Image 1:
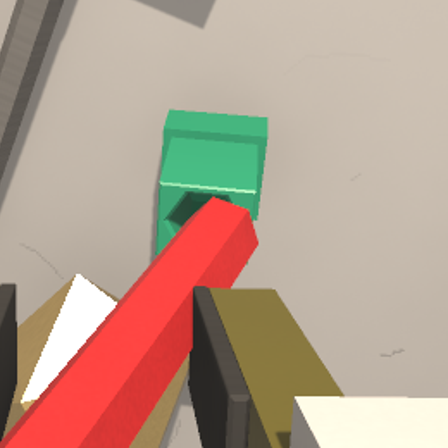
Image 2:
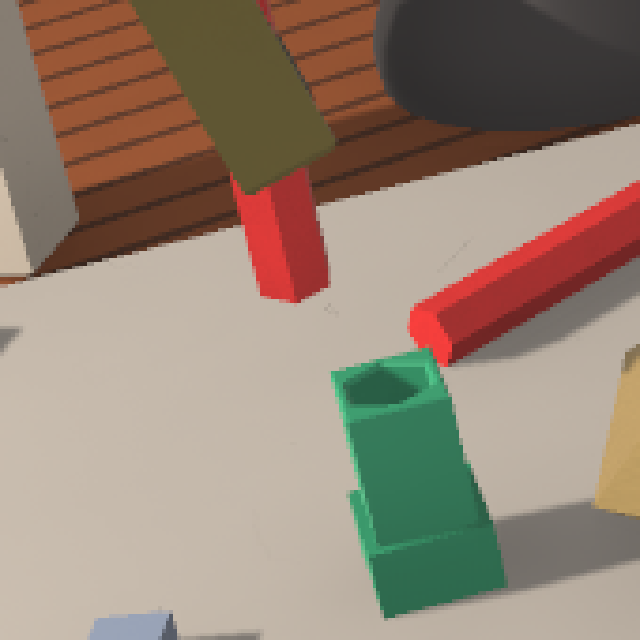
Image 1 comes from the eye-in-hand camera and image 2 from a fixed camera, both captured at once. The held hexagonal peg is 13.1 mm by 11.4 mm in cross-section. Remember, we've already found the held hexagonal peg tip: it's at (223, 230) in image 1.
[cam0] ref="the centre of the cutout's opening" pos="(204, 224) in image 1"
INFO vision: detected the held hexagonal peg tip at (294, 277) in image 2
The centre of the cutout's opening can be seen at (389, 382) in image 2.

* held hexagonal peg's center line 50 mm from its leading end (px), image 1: (93, 406)
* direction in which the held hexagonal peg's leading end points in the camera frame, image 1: [0.42, -0.43, 0.80]
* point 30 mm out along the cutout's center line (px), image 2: (349, 220)
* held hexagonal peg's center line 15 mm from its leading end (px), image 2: (277, 207)
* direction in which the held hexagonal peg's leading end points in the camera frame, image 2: [0.06, 0.68, 0.73]
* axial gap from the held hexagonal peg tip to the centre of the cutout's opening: 21 mm
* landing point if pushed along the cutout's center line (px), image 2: (322, 388)
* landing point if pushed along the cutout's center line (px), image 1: (228, 180)
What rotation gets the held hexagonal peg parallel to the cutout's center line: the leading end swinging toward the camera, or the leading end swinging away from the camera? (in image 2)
toward
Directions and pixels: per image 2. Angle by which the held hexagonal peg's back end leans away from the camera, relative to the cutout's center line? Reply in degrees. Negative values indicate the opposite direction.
-16
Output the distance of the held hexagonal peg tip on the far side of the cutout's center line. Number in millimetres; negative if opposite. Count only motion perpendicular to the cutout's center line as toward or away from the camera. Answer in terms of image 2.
4
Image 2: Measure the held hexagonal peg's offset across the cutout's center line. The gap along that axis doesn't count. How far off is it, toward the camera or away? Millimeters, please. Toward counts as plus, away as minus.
-4 mm
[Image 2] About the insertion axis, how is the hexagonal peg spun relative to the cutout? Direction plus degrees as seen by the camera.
CW 7°
